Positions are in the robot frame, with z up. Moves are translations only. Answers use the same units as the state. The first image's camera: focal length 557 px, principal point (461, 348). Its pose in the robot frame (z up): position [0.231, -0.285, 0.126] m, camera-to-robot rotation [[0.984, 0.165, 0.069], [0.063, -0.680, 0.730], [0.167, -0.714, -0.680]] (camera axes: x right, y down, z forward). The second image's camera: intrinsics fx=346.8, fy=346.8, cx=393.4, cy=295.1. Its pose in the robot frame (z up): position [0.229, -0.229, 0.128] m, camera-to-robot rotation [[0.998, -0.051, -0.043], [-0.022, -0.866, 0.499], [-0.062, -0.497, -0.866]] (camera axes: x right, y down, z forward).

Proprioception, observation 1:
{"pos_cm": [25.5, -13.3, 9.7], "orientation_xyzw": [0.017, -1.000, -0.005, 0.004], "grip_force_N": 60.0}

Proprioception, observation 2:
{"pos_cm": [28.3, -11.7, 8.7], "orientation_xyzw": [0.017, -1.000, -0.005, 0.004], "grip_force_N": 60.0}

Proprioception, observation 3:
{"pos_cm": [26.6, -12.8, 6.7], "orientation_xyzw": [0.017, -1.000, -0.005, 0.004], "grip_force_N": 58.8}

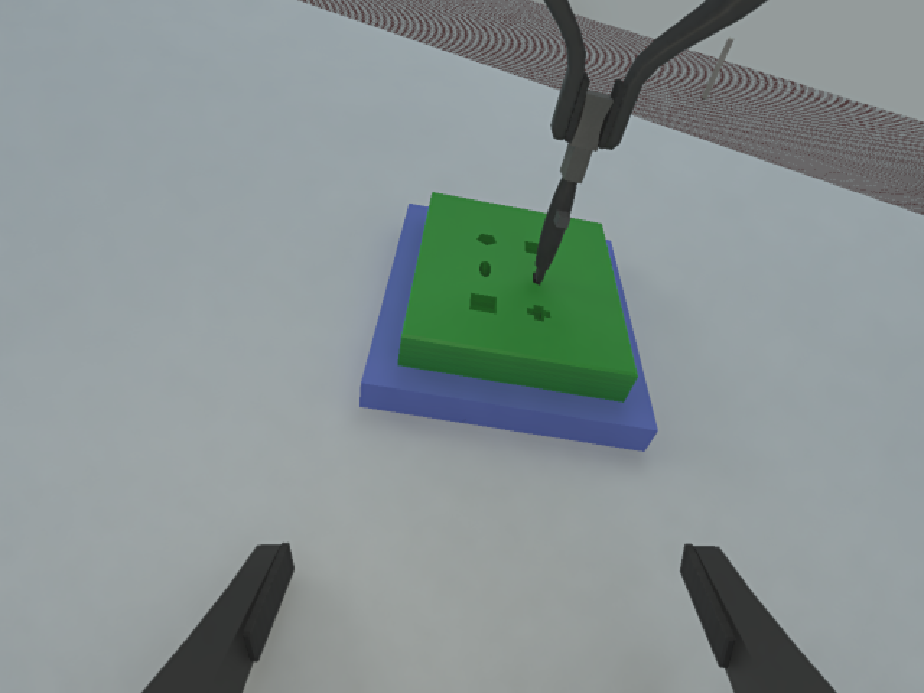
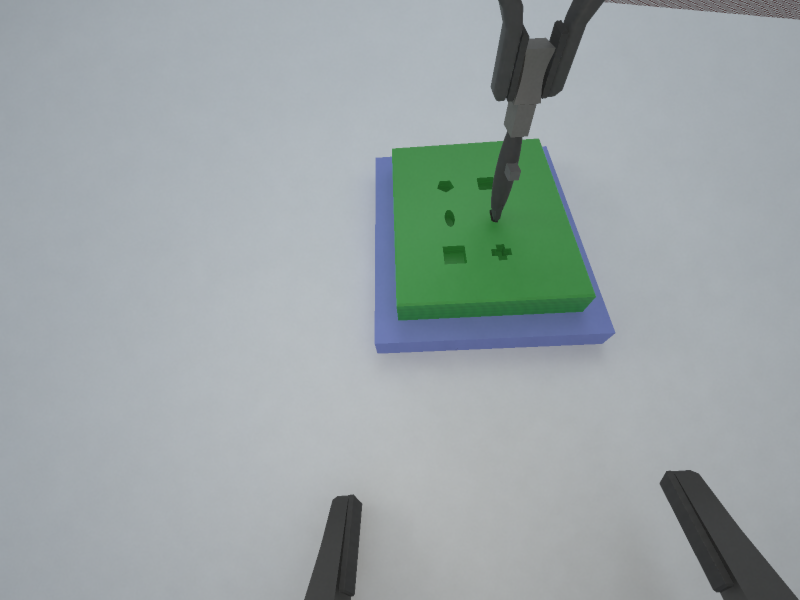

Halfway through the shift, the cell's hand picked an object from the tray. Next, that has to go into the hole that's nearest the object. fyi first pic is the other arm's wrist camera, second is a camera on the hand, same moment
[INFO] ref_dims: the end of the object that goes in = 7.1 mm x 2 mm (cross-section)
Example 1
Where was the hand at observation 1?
[25.5, -13.3, 9.7]

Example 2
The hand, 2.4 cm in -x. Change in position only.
[-2.4, 0.0, 0.0]

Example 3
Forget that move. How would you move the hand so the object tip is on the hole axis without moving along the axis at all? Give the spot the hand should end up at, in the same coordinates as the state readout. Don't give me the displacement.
[26.6, -12.7, 6.7]
